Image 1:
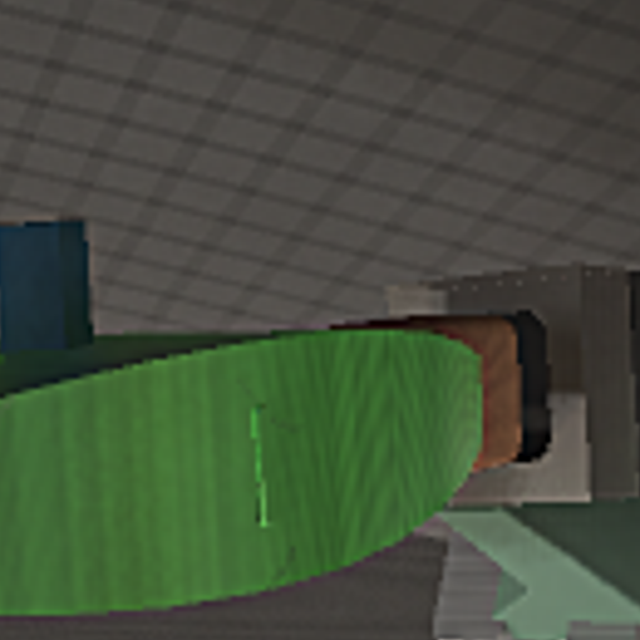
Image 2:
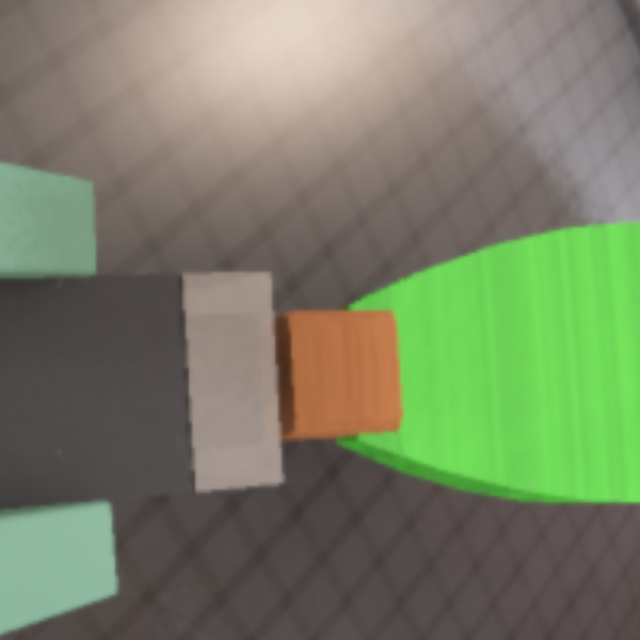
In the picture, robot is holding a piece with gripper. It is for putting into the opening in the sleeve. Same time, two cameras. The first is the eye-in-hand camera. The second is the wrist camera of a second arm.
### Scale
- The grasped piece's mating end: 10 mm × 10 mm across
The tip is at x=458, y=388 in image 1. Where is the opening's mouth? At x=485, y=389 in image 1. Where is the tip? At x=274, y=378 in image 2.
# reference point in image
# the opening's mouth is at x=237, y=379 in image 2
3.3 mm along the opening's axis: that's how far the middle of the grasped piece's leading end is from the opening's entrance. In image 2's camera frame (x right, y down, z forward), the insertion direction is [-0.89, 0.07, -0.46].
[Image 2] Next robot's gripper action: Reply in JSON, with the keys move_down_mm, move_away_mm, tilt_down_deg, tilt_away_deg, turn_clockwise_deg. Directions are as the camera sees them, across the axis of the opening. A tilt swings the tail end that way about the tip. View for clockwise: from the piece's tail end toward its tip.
{"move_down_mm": 0.0, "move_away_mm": 0.0, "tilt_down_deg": -1, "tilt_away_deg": 6, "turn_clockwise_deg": -4}
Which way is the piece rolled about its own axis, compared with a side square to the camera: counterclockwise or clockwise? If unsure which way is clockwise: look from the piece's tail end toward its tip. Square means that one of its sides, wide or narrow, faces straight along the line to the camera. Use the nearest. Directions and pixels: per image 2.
Clockwise
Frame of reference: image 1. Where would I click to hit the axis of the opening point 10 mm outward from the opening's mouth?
x=400, y=388
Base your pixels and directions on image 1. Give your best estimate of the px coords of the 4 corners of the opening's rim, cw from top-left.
x=420, y=321, x=544, y=308, x=552, y=461, x=427, y=467
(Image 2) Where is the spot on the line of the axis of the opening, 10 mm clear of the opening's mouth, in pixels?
x=348, y=373
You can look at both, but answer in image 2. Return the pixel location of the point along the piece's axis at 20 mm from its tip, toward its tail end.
x=493, y=371
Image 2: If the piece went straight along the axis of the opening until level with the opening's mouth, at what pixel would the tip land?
x=237, y=380
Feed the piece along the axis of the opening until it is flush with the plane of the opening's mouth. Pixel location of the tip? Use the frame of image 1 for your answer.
x=485, y=388
